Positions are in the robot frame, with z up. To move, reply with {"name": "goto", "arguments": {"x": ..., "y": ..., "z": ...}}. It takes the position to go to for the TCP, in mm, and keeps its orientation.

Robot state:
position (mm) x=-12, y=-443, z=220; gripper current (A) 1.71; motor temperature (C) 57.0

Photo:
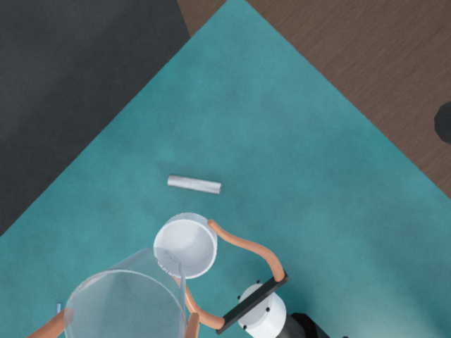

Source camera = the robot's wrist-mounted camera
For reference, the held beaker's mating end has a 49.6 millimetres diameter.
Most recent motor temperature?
57.0 C
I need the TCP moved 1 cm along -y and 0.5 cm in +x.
{"name": "goto", "arguments": {"x": -7, "y": -453, "z": 220}}
